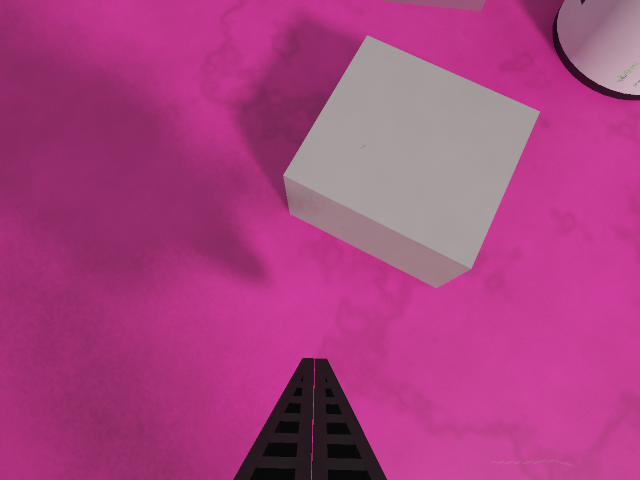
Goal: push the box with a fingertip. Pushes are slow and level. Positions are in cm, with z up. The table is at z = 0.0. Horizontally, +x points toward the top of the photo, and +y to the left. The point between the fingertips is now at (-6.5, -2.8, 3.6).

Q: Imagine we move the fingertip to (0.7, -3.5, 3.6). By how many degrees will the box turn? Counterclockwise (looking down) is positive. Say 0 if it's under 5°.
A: -14

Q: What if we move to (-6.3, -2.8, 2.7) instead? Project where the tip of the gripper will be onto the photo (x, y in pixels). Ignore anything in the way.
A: (313, 362)

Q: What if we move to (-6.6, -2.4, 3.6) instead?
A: (303, 371)

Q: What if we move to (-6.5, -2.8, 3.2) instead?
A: (314, 367)

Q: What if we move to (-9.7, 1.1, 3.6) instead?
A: (193, 470)

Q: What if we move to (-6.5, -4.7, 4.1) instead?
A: (371, 367)
